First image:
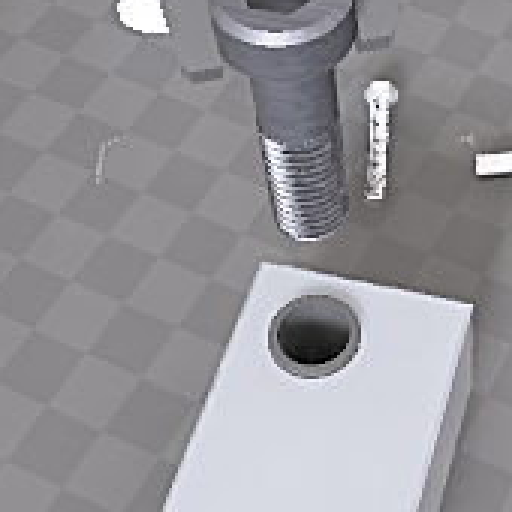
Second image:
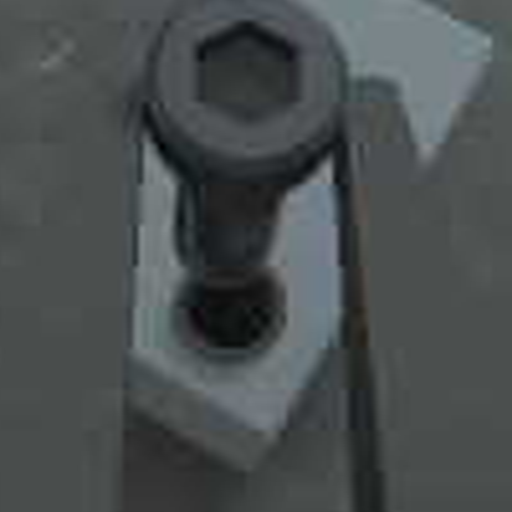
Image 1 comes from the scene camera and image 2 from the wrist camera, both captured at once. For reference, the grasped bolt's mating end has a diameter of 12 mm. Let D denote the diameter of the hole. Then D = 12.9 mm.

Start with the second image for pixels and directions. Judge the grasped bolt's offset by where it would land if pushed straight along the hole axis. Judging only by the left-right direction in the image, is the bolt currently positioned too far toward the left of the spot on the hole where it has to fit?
Yes
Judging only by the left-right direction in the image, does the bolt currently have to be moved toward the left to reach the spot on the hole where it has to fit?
No
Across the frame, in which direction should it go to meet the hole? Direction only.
right
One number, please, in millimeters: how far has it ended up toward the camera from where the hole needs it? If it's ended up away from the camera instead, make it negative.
+1.7 mm
